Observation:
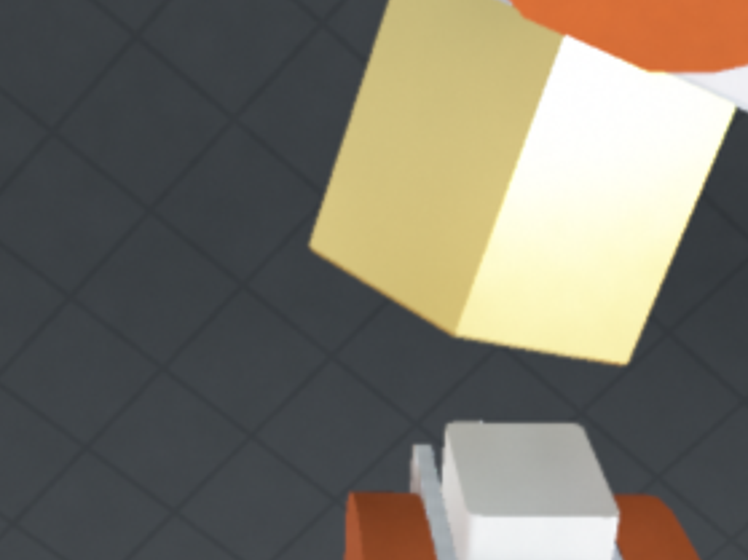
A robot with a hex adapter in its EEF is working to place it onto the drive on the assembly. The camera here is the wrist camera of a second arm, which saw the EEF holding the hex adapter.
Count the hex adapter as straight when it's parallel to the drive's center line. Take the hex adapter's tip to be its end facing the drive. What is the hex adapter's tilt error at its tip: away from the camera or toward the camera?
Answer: The tip is off by 13° toward the camera.
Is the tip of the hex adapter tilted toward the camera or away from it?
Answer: toward
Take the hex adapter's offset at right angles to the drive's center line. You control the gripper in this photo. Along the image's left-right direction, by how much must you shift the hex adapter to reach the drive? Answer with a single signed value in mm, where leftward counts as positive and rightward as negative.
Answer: -4.8 mm
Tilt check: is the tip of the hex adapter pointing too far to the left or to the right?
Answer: left
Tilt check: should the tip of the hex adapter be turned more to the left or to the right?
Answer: right
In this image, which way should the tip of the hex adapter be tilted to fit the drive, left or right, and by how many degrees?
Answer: Right, 14 degrees
